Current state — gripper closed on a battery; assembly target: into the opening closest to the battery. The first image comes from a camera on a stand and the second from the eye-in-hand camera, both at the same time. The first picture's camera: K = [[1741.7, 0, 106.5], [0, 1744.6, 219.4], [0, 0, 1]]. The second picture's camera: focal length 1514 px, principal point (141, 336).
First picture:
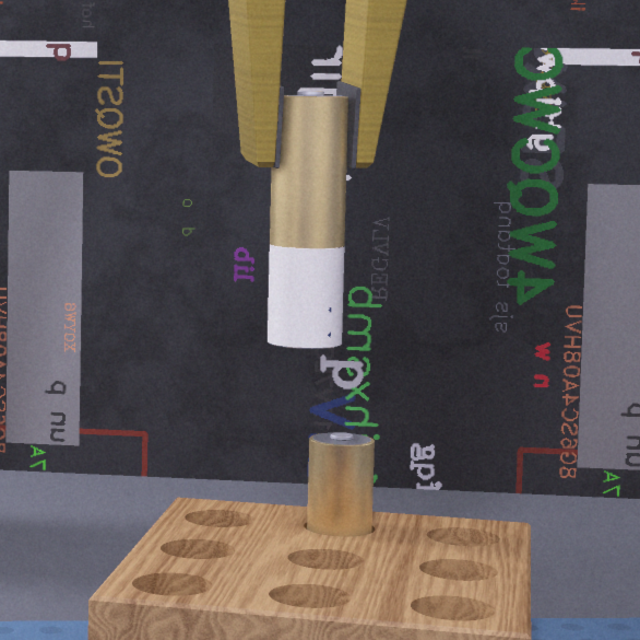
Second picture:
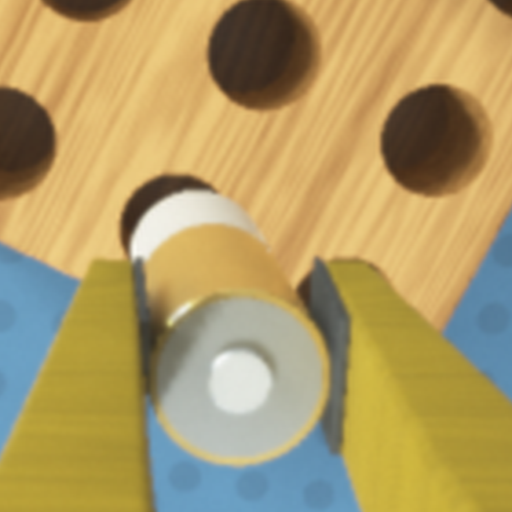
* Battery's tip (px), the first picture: (304, 343)
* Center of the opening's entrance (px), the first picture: (309, 595)
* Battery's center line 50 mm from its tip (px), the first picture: (309, 166)
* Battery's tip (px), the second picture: (197, 256)
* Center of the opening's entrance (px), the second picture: (175, 228)
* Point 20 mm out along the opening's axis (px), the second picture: (181, 247)
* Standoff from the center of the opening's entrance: 70.3 mm
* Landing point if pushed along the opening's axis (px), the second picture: (173, 187)
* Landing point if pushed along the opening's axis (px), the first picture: (298, 587)

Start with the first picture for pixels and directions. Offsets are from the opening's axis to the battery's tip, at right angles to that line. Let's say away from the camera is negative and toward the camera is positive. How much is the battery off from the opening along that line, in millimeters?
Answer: -7.9 mm

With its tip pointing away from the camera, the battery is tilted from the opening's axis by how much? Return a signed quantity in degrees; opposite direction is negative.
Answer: 0
